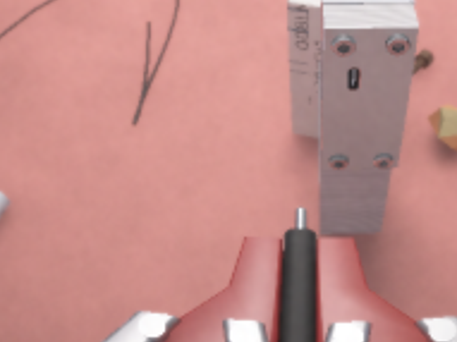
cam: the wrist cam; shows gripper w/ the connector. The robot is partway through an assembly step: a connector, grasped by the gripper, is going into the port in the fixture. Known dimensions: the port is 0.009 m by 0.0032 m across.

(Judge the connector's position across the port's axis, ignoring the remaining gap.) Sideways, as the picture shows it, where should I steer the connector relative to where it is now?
Further right
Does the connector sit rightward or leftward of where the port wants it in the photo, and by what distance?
Leftward, 13.8 mm
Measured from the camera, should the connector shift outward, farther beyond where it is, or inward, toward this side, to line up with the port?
Outward
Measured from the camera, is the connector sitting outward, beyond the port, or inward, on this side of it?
Inward
